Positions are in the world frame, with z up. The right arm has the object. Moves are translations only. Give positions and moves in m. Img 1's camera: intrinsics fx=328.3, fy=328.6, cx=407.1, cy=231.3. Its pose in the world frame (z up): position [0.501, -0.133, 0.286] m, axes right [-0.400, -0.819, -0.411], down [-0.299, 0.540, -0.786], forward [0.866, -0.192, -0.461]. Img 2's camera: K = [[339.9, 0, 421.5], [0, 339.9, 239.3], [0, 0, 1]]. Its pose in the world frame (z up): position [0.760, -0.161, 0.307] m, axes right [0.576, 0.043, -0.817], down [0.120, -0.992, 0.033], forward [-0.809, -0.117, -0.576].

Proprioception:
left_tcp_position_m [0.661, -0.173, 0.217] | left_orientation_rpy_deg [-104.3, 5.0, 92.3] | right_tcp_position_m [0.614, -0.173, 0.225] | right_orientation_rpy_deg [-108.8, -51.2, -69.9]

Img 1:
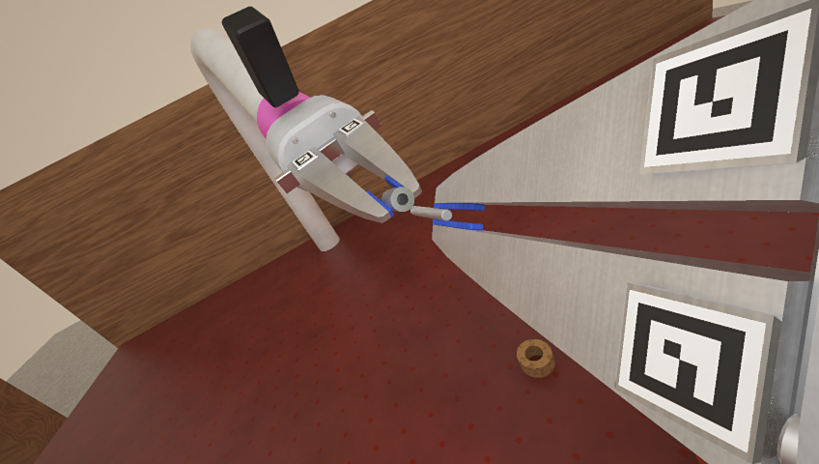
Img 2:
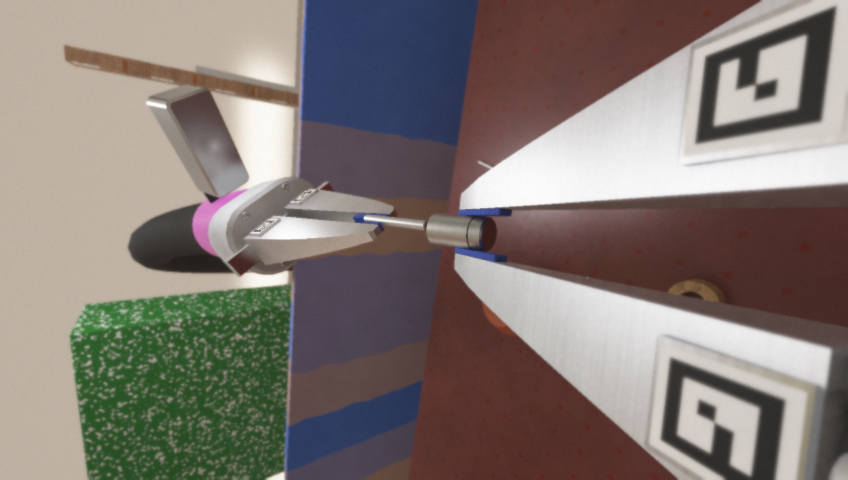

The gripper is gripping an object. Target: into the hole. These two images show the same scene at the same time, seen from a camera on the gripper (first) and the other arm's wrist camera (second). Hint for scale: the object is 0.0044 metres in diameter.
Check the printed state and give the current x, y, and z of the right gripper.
[0.614, -0.173, 0.225]
